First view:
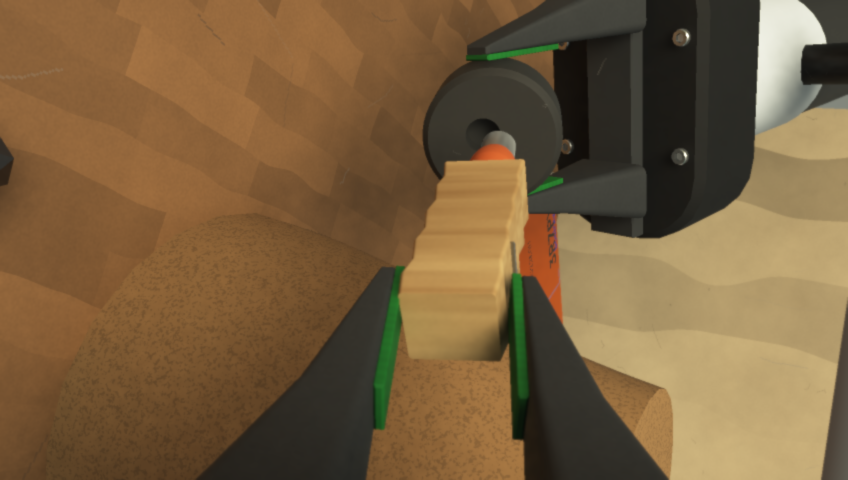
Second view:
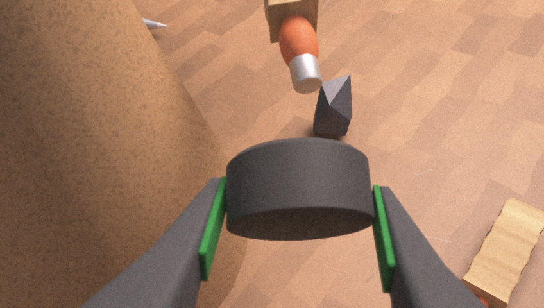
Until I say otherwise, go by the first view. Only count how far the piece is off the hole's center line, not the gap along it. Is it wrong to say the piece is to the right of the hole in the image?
No

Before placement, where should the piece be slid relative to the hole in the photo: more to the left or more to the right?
It should be slid more to the left.

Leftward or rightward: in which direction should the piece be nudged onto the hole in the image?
Leftward

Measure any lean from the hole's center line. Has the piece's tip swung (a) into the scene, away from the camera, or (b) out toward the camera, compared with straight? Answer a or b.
b

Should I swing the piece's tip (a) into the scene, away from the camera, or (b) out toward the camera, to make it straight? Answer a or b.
a

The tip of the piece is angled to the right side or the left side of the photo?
It is angled to the right side.

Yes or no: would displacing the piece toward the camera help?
No
